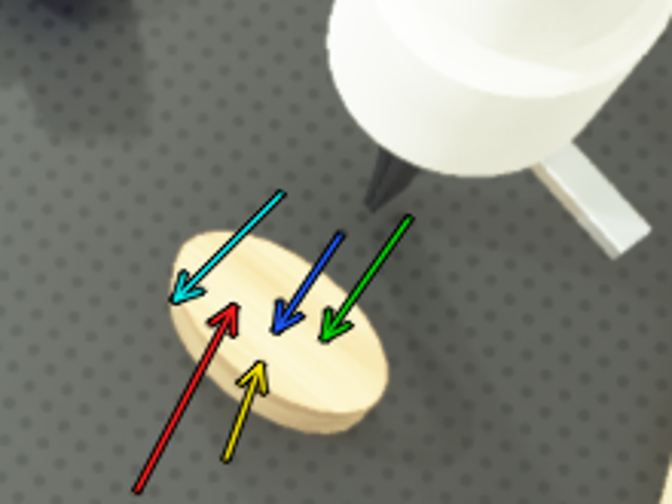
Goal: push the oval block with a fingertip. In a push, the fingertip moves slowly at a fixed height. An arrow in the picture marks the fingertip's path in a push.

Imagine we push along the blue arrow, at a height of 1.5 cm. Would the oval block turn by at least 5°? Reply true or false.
false
